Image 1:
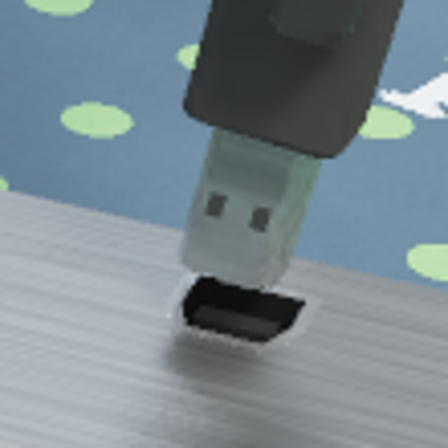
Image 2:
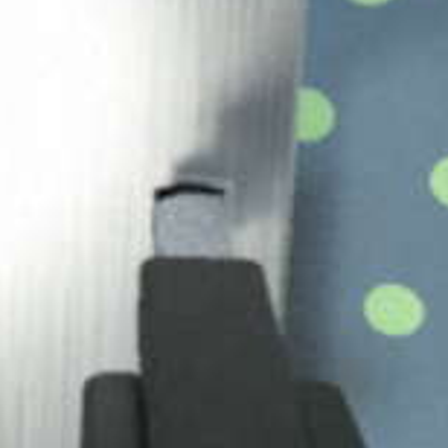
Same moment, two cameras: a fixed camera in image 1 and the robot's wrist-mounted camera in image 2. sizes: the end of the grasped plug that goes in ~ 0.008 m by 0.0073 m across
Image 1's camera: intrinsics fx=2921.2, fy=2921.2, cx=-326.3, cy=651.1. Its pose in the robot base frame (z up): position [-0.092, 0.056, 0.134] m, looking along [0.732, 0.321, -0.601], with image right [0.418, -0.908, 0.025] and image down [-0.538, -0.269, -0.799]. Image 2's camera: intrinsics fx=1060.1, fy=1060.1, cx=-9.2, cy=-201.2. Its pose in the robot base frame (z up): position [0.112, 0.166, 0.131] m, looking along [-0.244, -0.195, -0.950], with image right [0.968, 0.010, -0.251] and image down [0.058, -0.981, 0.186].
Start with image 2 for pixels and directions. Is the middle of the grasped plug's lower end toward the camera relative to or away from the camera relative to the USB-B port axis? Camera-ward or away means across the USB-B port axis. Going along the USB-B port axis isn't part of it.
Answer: Toward
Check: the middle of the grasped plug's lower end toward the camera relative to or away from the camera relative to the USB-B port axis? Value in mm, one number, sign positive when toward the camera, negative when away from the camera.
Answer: 1.3
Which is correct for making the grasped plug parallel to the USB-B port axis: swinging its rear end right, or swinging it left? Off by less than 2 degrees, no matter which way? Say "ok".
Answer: Left
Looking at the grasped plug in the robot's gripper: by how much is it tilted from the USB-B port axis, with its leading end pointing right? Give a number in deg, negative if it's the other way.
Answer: -11
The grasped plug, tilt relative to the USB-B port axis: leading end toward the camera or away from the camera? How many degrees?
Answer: Toward, 5 degrees
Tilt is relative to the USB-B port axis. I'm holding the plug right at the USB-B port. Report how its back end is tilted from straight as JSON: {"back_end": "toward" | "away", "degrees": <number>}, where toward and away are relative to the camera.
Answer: {"back_end": "away", "degrees": 5}
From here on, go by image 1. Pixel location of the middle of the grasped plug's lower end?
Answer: (228, 268)
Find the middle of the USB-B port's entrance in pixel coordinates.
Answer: (238, 311)
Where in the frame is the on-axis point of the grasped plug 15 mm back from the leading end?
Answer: (283, 83)
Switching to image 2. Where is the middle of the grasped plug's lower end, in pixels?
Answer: (186, 224)
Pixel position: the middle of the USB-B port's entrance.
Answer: (187, 217)
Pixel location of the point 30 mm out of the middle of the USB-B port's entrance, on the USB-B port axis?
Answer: (161, 410)
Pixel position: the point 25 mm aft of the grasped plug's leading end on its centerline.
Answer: (216, 413)
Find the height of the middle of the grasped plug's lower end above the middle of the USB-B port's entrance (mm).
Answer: 3.5 mm
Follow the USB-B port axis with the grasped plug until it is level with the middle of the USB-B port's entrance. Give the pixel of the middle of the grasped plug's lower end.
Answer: (188, 207)
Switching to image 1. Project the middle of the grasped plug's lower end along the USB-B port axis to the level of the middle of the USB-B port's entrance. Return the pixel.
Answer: (221, 307)
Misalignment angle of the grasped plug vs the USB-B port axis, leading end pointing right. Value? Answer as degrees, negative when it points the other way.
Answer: -7
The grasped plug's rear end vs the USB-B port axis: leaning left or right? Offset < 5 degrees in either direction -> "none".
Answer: Right
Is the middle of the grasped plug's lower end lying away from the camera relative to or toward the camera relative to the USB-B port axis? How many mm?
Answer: Away, 0.3 mm
